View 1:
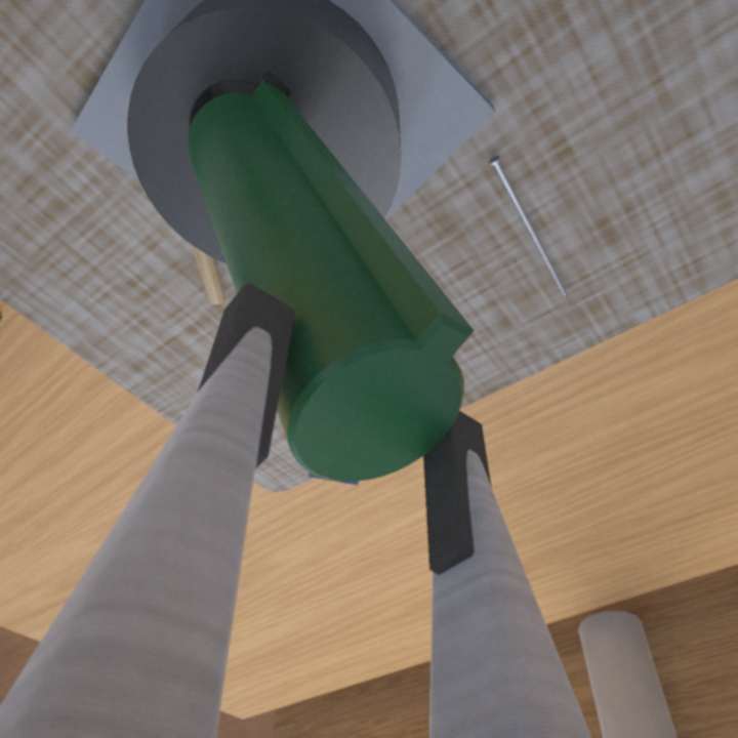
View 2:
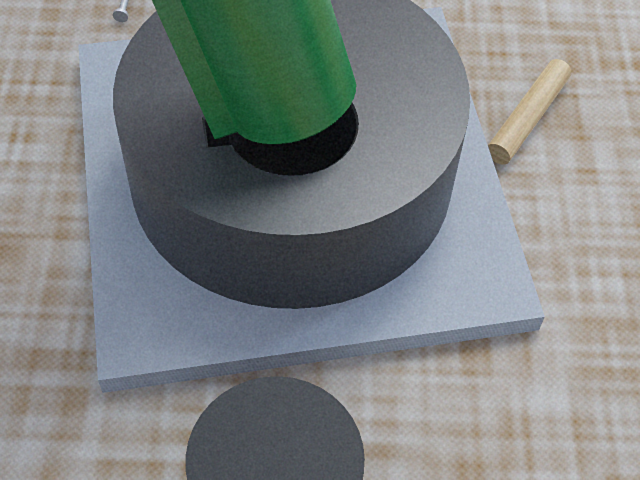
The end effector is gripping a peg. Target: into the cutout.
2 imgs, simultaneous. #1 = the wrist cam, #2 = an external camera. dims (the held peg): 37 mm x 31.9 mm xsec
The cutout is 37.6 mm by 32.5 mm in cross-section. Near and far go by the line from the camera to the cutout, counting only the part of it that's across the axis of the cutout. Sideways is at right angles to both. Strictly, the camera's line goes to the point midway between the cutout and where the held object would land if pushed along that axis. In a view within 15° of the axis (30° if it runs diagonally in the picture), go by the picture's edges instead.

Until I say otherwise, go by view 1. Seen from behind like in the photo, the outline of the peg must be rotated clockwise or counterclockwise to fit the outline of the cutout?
clockwise
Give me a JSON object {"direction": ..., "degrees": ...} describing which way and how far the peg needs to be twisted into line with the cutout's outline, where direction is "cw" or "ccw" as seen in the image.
{"direction": "cw", "degrees": 4}
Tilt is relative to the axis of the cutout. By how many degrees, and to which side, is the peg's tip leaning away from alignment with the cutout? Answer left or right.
17 degrees, left
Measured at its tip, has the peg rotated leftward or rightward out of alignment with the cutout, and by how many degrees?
Leftward, 17°
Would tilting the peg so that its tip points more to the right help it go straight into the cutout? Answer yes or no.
yes
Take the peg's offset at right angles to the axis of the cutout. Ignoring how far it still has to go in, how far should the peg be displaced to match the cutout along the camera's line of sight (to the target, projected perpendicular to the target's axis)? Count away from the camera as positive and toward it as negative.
-1.0 mm
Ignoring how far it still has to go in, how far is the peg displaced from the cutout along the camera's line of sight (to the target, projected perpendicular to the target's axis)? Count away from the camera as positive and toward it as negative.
+1.0 mm
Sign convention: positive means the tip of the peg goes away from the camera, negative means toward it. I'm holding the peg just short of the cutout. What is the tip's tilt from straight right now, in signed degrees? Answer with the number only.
12
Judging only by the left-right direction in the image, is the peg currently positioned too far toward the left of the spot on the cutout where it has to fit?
No
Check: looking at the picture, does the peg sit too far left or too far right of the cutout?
Too far right
